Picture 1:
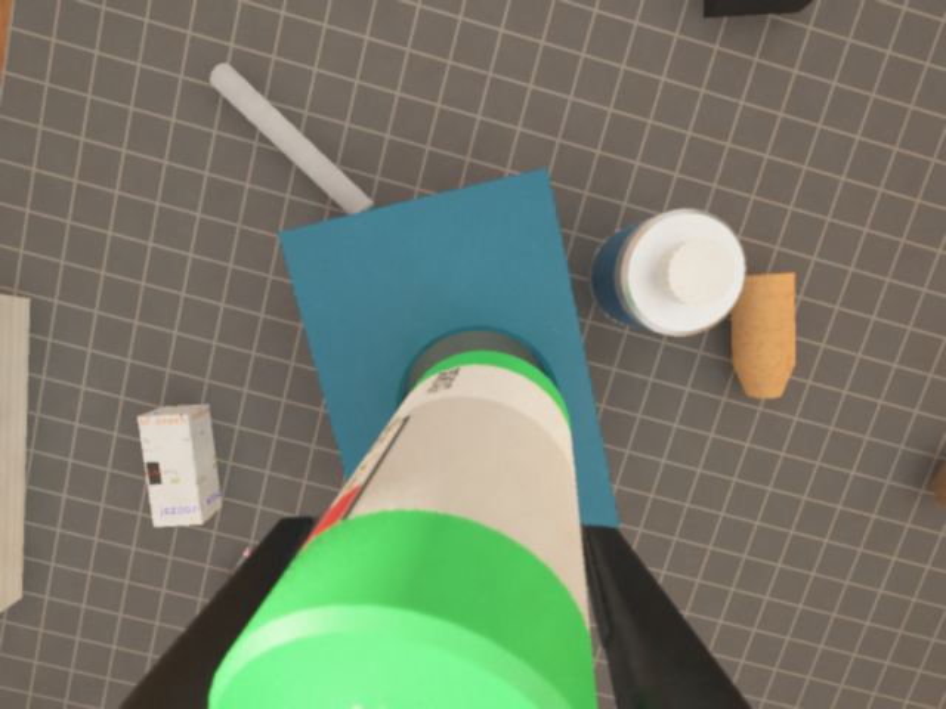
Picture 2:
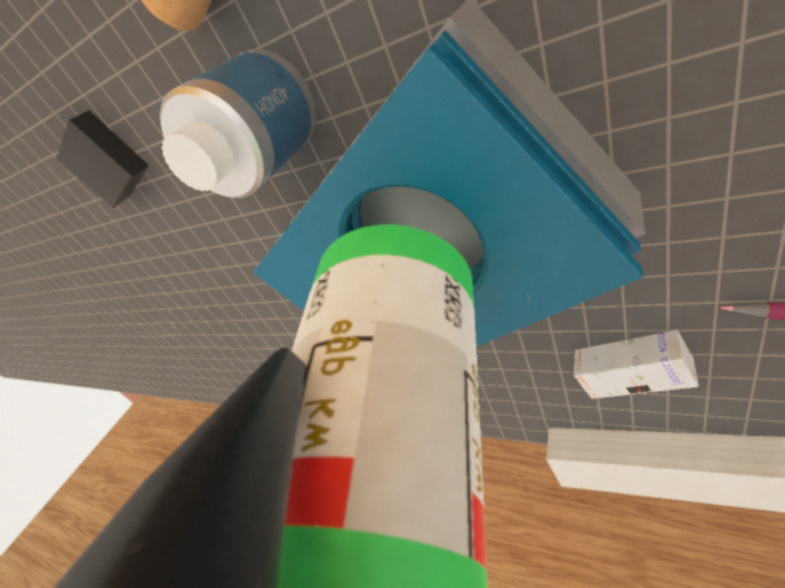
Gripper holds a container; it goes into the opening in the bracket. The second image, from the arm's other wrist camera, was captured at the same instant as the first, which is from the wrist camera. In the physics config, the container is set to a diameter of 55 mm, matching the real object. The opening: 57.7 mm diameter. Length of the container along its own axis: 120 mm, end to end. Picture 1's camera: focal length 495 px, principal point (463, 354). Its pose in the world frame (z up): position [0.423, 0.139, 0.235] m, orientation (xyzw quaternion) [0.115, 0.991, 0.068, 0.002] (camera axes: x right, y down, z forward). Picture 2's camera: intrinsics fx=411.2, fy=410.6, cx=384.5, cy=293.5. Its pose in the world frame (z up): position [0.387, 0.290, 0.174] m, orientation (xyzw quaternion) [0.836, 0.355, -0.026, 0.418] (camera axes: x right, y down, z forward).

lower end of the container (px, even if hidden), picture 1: (486, 427)
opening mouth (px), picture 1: (478, 407)
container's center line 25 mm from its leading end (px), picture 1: (476, 465)
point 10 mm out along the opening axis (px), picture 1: (479, 414)
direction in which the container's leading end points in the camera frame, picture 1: [0.16, -0.30, 0.94]
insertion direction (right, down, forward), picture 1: [-0.01, -0.14, 0.99]
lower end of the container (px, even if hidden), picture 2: (394, 281)
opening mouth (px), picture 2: (409, 254)
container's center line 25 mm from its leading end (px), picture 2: (387, 337)
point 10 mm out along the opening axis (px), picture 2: (401, 270)
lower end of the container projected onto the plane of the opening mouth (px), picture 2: (410, 249)
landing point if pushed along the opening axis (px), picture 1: (483, 412)
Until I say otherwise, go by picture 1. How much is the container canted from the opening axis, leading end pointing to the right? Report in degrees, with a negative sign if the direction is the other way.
10
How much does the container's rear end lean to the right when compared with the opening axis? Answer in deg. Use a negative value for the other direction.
-10
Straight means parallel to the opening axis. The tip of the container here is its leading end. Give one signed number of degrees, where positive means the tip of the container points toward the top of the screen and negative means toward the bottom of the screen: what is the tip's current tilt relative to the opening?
10
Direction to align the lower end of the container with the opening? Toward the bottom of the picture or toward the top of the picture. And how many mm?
up, 1.9 mm
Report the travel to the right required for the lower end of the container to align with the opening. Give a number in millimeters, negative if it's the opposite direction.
-1.9
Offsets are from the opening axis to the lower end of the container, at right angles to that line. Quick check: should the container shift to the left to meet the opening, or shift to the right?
It should shift to the left.
